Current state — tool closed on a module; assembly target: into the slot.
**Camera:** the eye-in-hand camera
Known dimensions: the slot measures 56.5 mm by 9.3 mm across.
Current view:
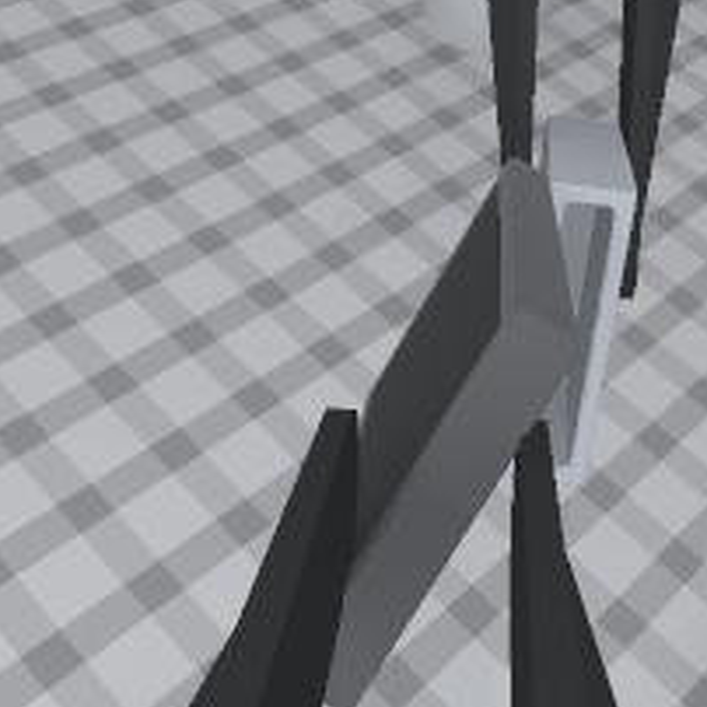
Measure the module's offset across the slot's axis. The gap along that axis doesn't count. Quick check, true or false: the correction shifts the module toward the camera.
False

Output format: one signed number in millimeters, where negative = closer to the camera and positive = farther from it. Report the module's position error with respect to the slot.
-11

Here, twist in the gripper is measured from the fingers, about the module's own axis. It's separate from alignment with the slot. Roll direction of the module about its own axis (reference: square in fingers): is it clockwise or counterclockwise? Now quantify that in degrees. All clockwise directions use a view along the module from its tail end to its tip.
27 degrees clockwise

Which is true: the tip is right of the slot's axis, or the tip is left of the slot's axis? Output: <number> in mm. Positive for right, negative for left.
-22

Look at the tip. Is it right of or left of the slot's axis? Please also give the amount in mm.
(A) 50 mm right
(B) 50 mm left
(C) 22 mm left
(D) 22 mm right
C

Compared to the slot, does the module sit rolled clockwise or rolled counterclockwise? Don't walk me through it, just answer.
Clockwise

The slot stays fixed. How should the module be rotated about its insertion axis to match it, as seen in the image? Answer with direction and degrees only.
counterclockwise 22 degrees

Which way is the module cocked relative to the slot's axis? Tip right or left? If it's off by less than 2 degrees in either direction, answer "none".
none

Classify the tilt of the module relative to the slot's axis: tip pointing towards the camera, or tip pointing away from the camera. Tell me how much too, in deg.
7 degrees away

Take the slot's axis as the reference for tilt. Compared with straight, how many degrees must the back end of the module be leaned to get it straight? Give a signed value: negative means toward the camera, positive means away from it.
+7°

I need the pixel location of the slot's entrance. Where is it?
(567, 341)

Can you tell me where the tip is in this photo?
(456, 290)

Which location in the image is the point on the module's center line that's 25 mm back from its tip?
(451, 335)

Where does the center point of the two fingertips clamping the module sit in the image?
(436, 469)

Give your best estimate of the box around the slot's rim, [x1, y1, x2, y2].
[523, 202, 615, 470]

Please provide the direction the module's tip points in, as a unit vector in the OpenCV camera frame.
[0.03, -0.21, 0.98]

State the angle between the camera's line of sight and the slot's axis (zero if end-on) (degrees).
27

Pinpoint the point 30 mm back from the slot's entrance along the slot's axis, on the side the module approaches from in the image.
(572, 421)

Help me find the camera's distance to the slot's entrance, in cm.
24.0 cm

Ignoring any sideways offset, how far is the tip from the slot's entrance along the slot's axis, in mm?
3 mm

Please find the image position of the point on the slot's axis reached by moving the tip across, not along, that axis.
(568, 349)

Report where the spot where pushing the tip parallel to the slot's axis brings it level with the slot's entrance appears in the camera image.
(457, 283)
